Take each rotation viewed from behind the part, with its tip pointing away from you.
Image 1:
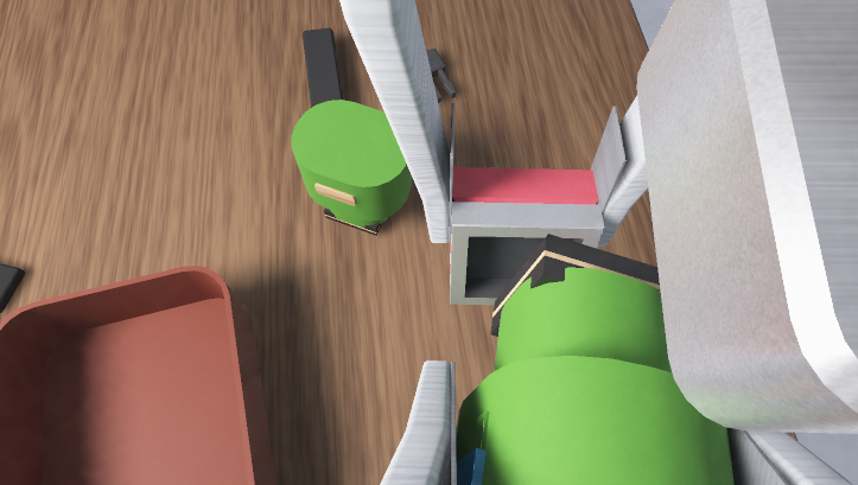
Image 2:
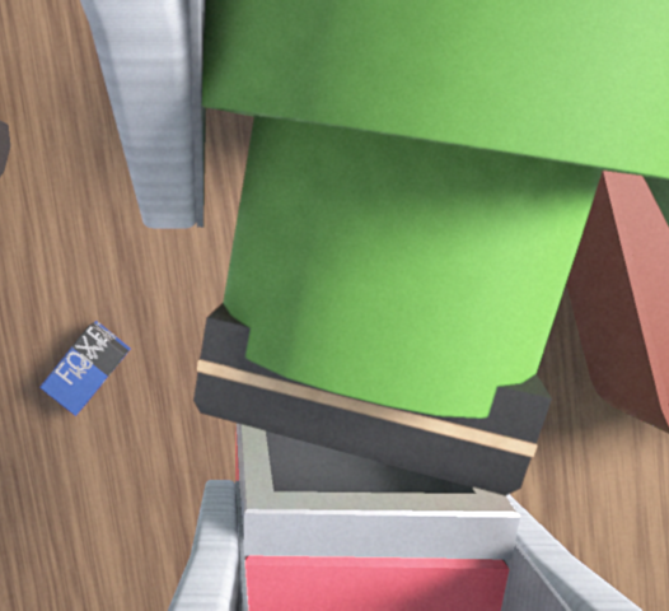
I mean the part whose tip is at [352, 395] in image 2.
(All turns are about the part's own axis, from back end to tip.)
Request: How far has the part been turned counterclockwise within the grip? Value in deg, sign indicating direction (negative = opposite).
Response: -15
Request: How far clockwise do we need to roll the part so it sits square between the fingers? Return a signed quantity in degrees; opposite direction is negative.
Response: -15
